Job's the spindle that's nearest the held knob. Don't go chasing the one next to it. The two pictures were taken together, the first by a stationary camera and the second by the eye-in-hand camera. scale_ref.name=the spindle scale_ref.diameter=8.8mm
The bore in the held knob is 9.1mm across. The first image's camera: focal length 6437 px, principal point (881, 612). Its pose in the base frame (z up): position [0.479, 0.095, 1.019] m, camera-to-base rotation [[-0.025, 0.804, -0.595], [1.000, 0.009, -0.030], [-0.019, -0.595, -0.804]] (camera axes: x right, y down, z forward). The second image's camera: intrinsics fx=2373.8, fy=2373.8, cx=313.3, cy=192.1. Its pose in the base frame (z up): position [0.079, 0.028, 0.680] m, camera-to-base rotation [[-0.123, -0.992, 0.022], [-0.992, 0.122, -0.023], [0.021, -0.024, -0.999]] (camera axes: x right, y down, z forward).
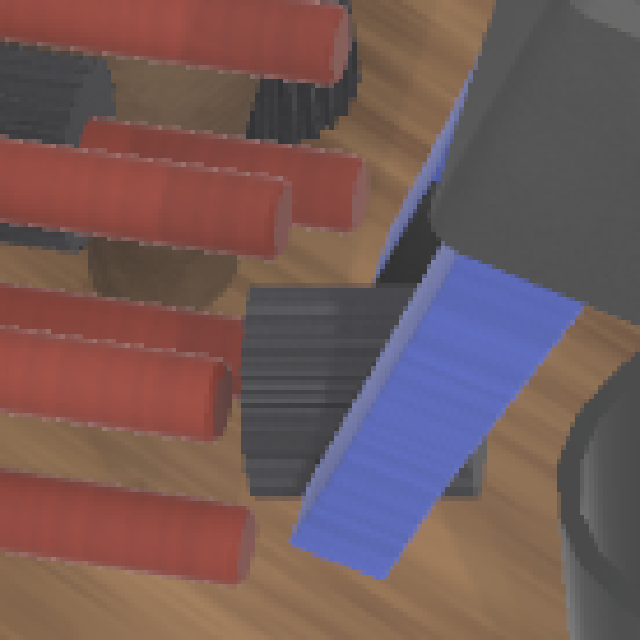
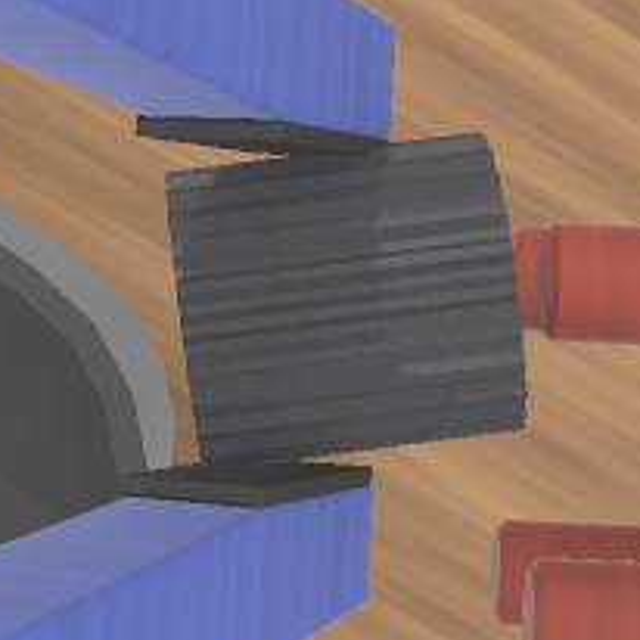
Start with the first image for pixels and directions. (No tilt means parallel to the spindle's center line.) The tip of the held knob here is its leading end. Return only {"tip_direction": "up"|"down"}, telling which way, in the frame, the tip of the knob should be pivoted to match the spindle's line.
{"tip_direction": "up"}
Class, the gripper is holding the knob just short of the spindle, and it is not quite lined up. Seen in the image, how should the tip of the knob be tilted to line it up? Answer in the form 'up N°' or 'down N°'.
up 8°
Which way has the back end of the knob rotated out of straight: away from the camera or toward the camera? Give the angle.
Away from the camera, 6°
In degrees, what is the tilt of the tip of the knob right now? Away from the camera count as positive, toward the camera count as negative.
-6°
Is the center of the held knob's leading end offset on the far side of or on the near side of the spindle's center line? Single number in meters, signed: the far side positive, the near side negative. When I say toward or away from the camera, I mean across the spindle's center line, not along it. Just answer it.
-0.0018
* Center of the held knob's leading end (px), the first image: (253, 390)
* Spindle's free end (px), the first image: (223, 402)
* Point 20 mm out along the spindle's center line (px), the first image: (414, 430)
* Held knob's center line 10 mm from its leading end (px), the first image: (351, 390)
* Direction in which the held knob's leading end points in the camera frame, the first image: [-1.00, 0.00, 0.03]
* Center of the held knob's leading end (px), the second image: (501, 280)
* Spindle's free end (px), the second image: (543, 280)
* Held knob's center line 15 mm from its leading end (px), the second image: (293, 307)
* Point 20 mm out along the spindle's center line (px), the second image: (268, 266)
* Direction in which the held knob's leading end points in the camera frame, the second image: [0.99, -0.13, 0.03]
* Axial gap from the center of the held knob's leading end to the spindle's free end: 0.0033 m
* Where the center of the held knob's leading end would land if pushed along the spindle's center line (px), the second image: (547, 283)
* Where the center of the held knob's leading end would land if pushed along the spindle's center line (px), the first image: (221, 386)
